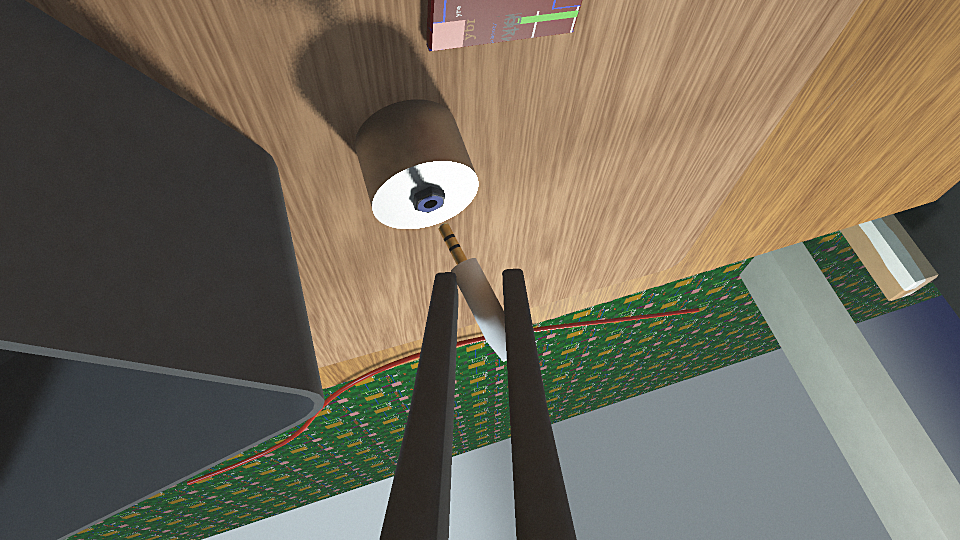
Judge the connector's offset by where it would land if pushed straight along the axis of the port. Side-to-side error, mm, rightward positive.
1.5 mm

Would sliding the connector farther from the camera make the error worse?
Yes

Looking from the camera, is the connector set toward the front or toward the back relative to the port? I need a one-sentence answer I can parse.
It is set toward the back.

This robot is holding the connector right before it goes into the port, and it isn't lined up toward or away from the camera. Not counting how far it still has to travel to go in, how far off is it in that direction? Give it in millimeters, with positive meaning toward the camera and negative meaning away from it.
-3.6 mm

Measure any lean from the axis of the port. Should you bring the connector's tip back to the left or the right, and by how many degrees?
The right, 8.5°

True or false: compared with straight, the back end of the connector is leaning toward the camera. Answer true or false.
false

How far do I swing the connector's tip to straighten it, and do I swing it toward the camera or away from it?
12.4°, away from the camera
